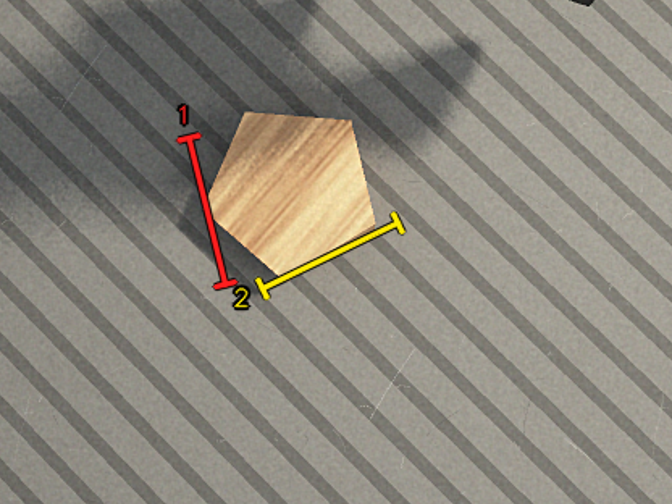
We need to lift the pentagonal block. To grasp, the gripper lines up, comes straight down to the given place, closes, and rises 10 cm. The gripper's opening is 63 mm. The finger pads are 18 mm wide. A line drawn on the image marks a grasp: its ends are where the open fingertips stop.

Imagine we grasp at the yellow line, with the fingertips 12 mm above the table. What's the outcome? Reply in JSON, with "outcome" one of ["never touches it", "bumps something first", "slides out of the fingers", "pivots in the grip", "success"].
{"outcome": "success"}
